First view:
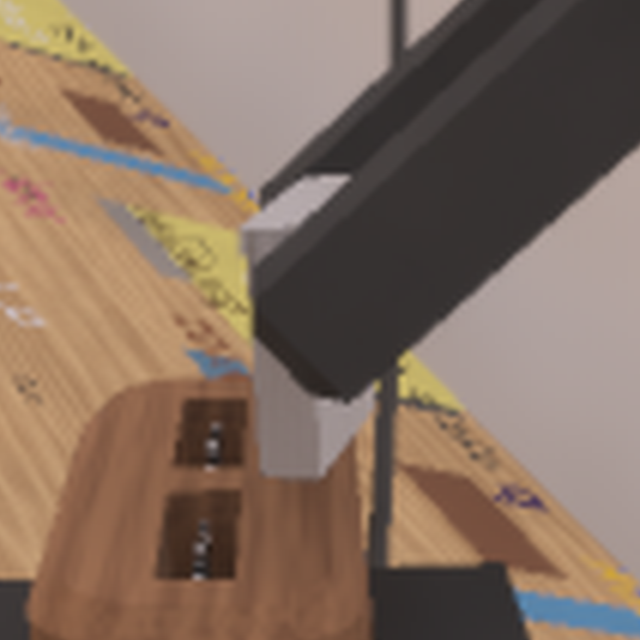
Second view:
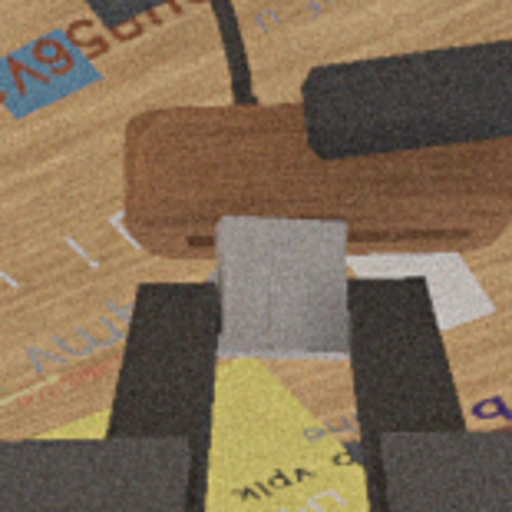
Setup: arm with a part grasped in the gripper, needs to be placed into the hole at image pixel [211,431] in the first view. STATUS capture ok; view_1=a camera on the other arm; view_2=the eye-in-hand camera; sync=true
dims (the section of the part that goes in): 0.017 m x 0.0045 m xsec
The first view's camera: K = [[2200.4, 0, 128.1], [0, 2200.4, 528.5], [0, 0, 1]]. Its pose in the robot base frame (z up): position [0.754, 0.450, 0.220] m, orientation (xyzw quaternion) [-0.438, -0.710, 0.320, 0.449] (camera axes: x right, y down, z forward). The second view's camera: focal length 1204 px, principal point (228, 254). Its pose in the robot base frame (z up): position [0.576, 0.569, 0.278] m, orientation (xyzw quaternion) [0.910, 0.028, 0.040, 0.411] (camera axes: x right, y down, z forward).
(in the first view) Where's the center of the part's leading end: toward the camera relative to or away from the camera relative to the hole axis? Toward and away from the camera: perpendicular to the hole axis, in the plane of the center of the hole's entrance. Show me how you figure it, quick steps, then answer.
The first view: leading end at (320, 443), hole at (211, 431)
The second view: leading end at (279, 222), hole at (248, 240)
Let g be the gap along the axis, d the offset away from the first view's camera, and s the offset to the right in the first view
s ≈ 8.1 mm
In the first view it looks -1.2 mm out along the axis: 0.96 g + 0.29 d - 0.01 s = -1.2
In the second view it looks 4.4 mm across the axis (right is positive): -1.0 d - 0.05 s = 4.4
Solving: g = 0.3 mm, d = -4.8 mm
So: Toward
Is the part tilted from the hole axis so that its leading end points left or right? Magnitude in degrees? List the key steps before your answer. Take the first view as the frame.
Leading end at (320, 443)
10 mm back along its center line: (313, 312)
If it were straight, that would be at (318, 312)
The difference has a component of 5.0 px left
At about 13.79 px/mm, that's 5.0 / 13.79 = 0.4 mm
Its rear end leans asin(0.4 / 10) = 2° that way, so its leading end points right
So: Right, 2°
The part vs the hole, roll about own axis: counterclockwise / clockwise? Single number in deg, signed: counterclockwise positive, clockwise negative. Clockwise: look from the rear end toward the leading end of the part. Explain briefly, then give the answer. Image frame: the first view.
Across its leading end, its midline runs from (290, 443) to (349, 444)
Matched to the hole, that would run from (289, 445) to (350, 442)
So it's rolled about 15° clockwise
So: -15
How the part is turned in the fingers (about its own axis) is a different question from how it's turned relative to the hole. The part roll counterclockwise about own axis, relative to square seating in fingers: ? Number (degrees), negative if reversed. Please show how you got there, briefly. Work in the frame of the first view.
Across its leading end, its midline runs from (290, 443) to (349, 444)
Square in the fingers, that would run from (289, 445) to (350, 442)
So it's rolled about 15° clockwise
So: -15
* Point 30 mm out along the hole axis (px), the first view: (199, 33)
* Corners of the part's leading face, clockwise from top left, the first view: (318, 410), (375, 411), (321, 481), (260, 479)
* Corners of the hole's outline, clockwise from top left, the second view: (185, 236), (310, 232), (309, 244), (188, 247)
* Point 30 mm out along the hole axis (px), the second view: (251, 451)
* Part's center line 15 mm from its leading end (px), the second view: (282, 330)
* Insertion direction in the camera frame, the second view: [-0.01, -0.95, 0.30]
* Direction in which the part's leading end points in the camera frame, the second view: [-0.01, -0.96, 0.26]
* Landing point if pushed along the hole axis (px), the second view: (279, 220)
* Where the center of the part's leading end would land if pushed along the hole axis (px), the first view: (320, 447)
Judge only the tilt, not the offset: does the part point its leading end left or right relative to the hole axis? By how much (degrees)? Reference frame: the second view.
0°
